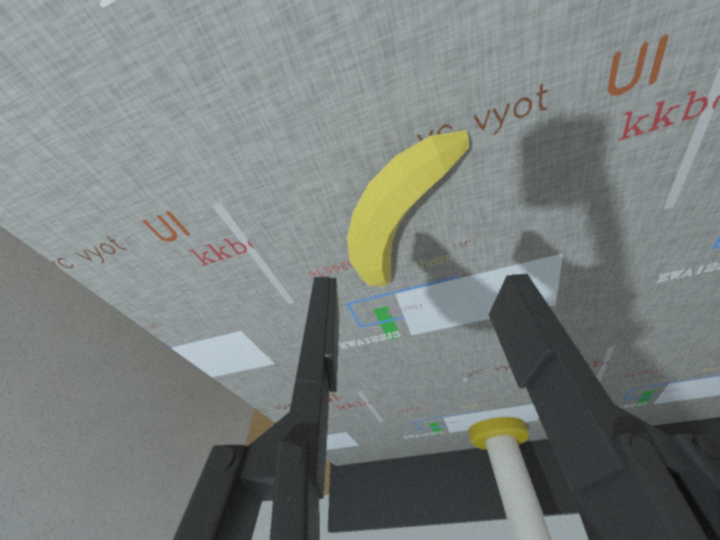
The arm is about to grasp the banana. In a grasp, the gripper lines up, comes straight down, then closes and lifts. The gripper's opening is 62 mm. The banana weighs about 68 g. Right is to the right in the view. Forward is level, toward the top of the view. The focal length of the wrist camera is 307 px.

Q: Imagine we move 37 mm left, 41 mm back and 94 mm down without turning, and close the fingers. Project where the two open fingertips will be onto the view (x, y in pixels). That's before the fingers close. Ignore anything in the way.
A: (292, 237) and (380, 236)

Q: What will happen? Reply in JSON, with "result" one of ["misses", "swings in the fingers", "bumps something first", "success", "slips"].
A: {"result": "bumps something first"}

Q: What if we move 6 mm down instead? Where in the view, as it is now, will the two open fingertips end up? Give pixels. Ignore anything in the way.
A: (338, 286) and (490, 283)

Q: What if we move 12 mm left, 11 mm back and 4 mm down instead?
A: (312, 308) and (457, 306)

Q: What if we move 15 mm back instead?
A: (339, 320) and (485, 318)

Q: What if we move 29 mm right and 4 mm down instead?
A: (412, 288) and (564, 286)

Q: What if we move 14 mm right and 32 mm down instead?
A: (370, 245) and (502, 244)

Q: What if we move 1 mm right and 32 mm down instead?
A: (342, 246) and (475, 245)

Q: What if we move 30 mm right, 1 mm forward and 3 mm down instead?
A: (414, 289) and (569, 287)

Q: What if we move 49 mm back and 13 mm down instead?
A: (343, 341) and (459, 339)
